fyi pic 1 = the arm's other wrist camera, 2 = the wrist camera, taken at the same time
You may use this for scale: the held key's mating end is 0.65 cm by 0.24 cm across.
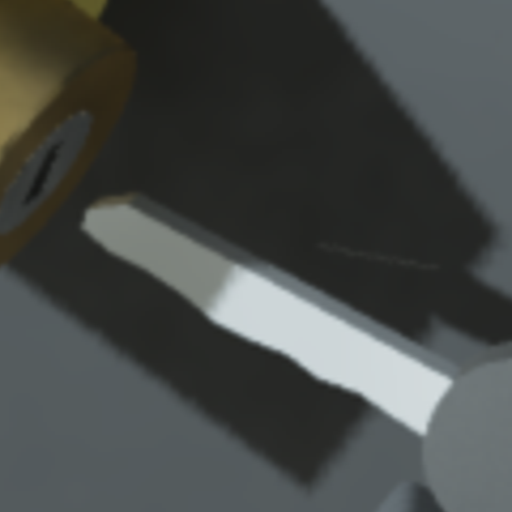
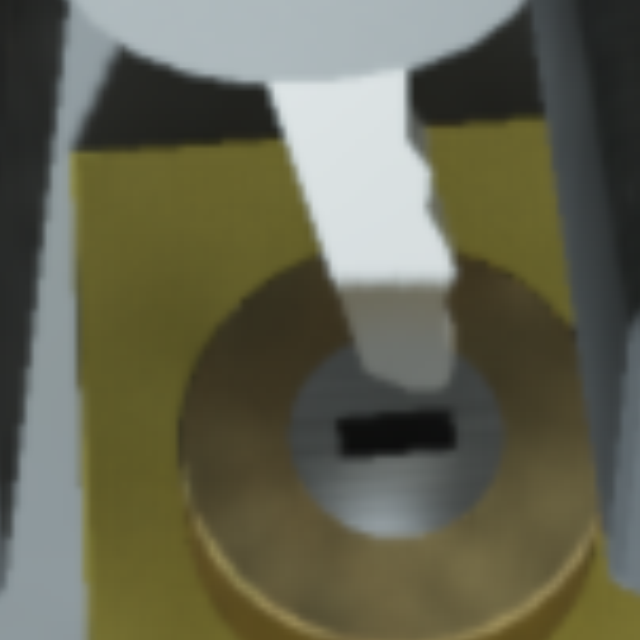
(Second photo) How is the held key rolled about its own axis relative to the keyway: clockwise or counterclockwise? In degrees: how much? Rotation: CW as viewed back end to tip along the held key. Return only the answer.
clockwise, 4°

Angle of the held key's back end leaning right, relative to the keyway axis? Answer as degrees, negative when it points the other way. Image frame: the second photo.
-9

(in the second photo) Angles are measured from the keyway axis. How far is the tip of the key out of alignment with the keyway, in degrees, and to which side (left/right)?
9 degrees, right

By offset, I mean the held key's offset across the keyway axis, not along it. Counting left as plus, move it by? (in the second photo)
2 mm

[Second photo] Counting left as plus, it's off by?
-2 mm

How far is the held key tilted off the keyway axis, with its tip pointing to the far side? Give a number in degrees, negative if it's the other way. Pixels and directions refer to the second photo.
-1

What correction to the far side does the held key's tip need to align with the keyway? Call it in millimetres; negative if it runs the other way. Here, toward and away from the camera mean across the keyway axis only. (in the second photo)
-2

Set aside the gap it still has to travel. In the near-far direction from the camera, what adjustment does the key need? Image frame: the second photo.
Move it nearer the camera.

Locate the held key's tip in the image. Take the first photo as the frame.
[91, 212]

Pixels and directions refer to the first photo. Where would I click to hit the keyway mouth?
[42, 172]

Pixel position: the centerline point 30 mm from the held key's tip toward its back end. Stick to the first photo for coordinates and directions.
[404, 381]

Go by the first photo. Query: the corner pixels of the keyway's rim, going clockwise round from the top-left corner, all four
[47, 150], [65, 137], [38, 194], [20, 208]

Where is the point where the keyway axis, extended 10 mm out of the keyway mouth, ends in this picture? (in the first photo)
[141, 246]

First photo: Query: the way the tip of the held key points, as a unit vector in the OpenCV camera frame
[-0.88, -0.48, -0.04]

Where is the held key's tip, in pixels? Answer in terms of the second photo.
[428, 370]

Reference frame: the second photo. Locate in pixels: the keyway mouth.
[396, 434]

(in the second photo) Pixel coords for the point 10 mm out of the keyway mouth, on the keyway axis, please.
[400, 361]

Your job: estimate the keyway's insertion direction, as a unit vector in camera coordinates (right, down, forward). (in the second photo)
[-0.02, 0.56, 0.83]

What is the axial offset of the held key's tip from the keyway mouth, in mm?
5 mm

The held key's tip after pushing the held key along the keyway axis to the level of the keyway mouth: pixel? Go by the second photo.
[425, 403]

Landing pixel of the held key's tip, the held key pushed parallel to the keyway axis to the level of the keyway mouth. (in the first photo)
[47, 179]

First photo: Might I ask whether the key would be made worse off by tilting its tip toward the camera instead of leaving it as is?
No
